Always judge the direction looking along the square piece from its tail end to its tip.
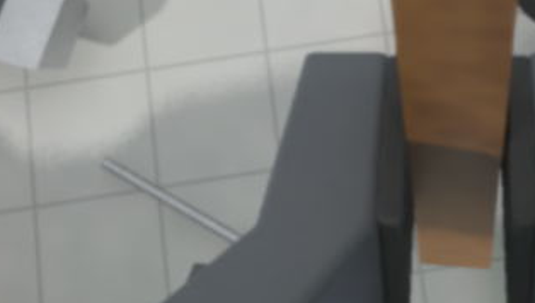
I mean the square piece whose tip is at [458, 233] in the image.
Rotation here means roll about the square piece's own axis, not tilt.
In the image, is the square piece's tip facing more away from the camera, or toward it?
Away
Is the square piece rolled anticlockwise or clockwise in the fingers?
Clockwise
